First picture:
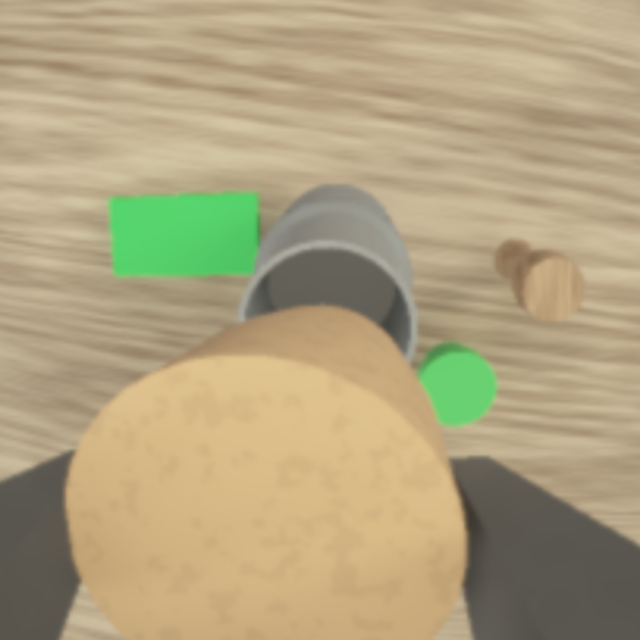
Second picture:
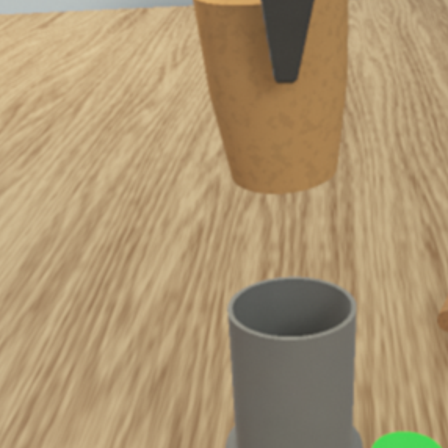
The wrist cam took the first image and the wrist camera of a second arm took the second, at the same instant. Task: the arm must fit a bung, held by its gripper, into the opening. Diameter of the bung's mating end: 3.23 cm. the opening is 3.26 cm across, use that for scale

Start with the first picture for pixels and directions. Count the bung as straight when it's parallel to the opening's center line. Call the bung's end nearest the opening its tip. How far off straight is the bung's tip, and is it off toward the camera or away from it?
3°, away from the camera
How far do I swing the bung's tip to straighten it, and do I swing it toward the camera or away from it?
3°, toward the camera
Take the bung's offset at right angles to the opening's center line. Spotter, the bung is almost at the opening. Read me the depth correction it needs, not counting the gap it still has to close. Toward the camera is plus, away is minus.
-1.3 mm
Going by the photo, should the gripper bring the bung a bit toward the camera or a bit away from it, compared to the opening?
A bit away from the camera, 1.3 mm.
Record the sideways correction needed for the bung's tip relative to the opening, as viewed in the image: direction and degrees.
Left, 5°
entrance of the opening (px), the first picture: (327, 330)
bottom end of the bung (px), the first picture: (318, 396)
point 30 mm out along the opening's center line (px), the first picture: (321, 383)
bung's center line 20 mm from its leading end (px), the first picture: (297, 448)
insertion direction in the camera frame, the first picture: [0.04, -0.13, 0.99]
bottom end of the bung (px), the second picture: (284, 170)
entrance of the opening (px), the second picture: (291, 306)
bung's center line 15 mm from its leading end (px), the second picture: (279, 111)
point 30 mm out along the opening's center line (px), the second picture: (289, 203)
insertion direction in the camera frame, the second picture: [0.06, 0.85, 0.52]
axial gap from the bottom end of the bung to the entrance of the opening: 38.7 mm
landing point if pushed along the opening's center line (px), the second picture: (286, 306)
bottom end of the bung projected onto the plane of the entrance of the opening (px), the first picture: (327, 323)
